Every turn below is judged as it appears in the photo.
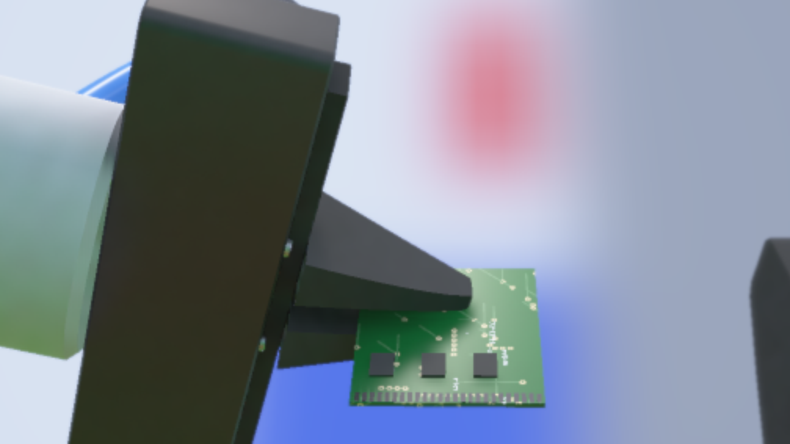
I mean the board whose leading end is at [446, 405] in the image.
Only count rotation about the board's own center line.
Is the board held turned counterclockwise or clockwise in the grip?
counterclockwise
